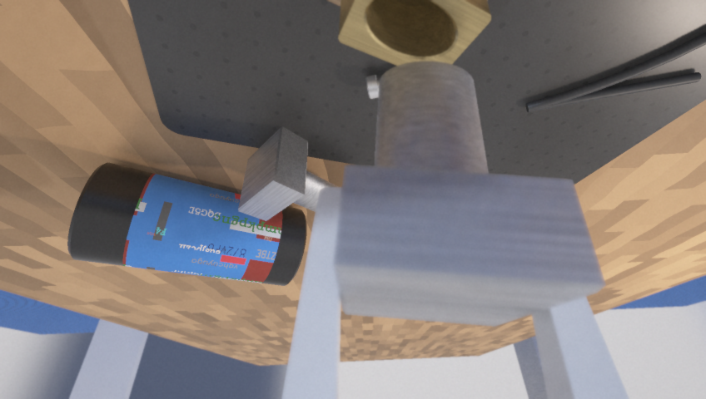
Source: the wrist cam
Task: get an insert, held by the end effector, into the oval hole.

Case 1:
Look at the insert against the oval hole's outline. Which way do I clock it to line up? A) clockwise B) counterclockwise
A
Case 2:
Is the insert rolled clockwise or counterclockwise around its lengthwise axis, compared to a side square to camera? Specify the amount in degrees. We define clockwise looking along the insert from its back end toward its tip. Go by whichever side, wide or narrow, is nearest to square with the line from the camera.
clockwise, 13 degrees
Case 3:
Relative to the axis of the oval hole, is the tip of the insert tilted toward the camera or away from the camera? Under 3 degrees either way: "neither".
away
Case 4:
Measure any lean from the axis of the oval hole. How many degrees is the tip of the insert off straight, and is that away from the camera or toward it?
4°, away from the camera
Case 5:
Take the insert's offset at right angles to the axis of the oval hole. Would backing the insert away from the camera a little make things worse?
Yes
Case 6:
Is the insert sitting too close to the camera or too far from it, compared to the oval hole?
Too far
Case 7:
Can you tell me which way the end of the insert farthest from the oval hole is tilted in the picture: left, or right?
Left
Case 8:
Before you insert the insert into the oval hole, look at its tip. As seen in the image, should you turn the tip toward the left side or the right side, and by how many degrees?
The left side, 2 degrees
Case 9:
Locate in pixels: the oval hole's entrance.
(412, 29)
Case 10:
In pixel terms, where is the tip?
(425, 85)
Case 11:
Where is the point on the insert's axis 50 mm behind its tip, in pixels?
(432, 227)
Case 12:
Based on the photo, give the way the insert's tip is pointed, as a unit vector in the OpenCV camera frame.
[0.08, -0.87, 0.49]
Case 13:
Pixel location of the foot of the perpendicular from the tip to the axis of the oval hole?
(415, 60)
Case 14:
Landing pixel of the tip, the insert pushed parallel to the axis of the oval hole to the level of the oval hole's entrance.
(422, 55)
